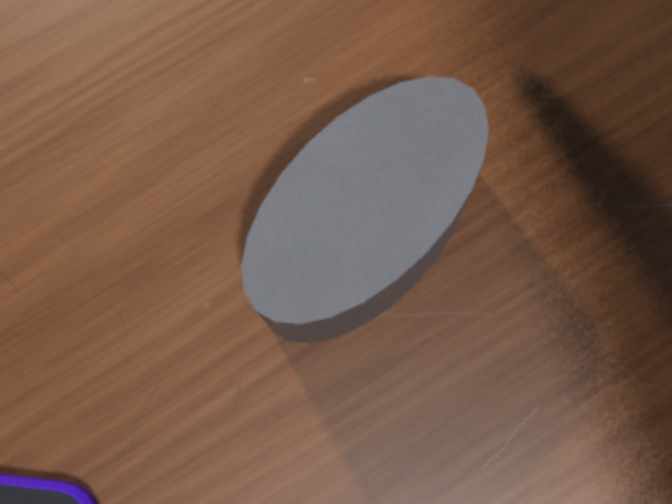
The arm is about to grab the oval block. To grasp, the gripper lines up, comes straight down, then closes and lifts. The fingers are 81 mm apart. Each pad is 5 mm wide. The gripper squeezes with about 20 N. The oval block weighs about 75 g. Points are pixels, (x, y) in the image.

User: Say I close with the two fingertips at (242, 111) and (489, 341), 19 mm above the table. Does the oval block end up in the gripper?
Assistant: Yes
